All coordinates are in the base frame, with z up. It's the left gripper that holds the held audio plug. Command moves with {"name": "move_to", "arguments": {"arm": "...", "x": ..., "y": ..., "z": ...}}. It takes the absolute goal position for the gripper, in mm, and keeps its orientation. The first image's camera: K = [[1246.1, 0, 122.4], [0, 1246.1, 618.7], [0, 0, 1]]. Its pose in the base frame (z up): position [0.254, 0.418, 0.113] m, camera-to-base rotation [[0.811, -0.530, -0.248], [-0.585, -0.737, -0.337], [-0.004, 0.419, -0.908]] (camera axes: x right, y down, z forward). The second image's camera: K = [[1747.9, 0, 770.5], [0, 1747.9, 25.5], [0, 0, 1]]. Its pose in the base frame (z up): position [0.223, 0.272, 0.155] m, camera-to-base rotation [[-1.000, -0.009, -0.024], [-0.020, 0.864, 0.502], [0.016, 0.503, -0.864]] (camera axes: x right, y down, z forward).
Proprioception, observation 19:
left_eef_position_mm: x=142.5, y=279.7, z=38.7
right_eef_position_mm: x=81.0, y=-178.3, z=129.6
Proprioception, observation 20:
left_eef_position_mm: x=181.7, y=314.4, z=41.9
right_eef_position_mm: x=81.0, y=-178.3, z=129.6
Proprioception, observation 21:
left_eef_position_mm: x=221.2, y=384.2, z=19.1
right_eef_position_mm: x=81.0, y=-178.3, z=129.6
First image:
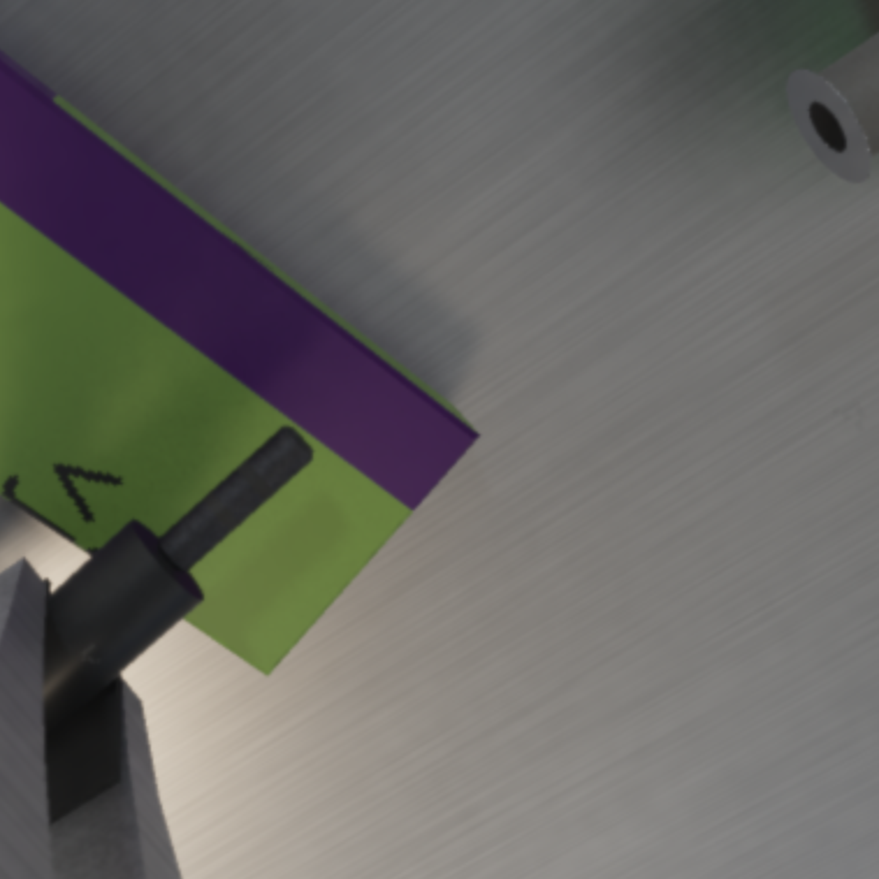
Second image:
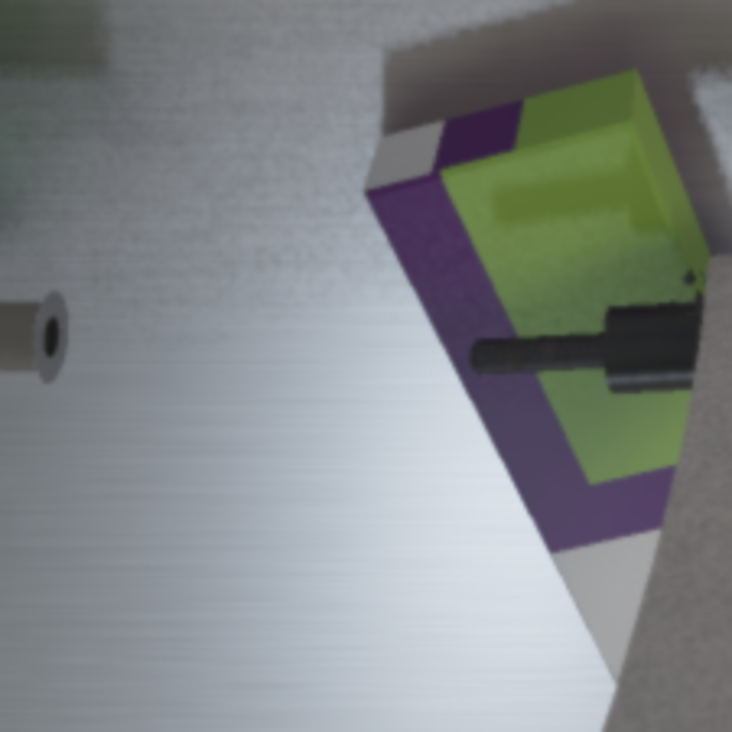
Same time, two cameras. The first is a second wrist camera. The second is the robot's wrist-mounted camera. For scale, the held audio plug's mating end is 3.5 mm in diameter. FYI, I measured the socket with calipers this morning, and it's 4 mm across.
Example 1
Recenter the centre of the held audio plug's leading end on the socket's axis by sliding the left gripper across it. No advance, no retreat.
{"name": "move_to", "arguments": {"arm": "left", "x": 221.2, "y": 381.8, "z": 19.1}}
